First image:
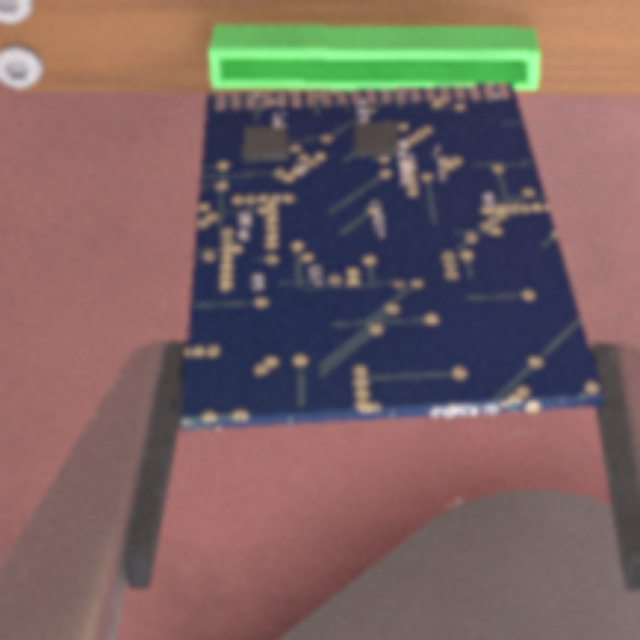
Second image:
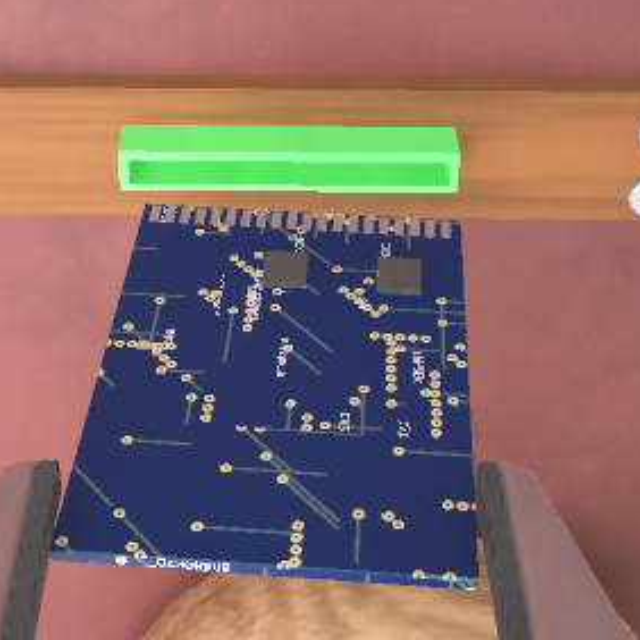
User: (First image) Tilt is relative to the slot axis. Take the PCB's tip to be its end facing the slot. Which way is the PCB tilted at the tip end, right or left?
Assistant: Left

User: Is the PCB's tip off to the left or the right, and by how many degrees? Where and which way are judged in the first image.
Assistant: The left, 5°

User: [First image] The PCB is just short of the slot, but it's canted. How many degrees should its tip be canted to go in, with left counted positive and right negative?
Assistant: -5°

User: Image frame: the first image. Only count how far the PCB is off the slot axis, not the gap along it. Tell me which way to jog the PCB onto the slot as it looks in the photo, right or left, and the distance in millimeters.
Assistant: Right, 1.7 millimeters

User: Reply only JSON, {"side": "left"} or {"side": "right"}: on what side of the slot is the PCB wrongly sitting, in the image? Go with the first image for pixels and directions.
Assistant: {"side": "left"}

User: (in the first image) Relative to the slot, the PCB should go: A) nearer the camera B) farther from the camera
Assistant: B
